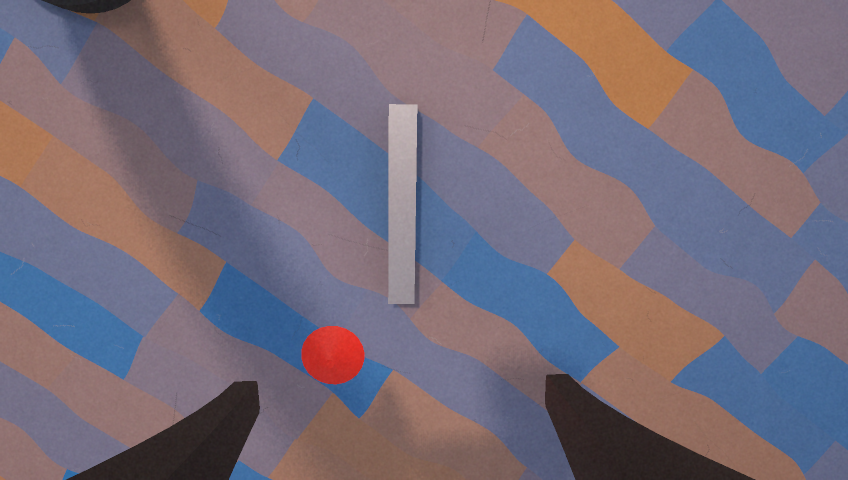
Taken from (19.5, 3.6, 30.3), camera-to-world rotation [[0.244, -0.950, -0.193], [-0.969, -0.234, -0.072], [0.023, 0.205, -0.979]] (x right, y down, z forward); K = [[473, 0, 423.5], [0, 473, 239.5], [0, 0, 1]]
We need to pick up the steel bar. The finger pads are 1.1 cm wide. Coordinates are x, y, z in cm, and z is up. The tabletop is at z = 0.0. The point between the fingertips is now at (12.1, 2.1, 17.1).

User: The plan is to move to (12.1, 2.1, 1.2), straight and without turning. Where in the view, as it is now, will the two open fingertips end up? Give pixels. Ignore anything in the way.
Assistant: (339, 262) and (476, 260)

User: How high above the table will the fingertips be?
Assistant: 1.2 cm

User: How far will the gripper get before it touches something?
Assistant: All the way
